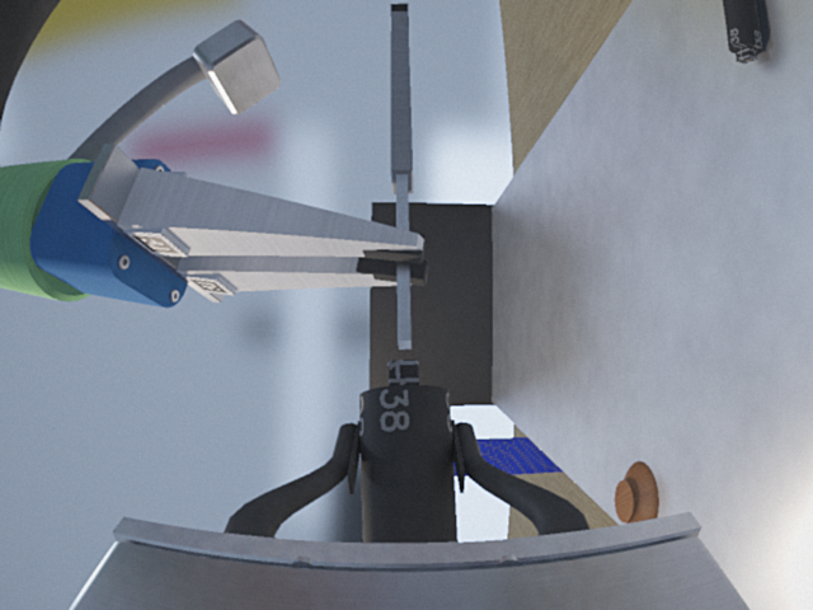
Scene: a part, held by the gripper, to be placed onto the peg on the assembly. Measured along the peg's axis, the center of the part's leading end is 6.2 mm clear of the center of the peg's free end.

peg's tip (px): (404, 345)
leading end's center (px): (403, 366)
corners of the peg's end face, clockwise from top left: (397, 340), (410, 340), (411, 349), (399, 349)
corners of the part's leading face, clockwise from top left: (387, 360), (418, 358), (417, 373), (390, 374)
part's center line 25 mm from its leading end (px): (406, 452)
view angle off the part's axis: 75 deg
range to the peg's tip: 13.5 cm
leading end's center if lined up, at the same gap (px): (405, 365)
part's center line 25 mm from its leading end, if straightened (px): (404, 452)
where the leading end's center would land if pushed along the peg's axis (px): (403, 346)
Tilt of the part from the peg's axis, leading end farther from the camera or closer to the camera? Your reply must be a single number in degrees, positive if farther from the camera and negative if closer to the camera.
5
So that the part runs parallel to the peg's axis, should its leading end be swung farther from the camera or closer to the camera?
closer
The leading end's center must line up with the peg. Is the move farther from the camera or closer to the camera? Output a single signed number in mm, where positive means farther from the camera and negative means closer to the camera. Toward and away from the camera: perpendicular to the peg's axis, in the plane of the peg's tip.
-2.0
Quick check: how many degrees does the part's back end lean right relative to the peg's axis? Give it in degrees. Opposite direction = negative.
1
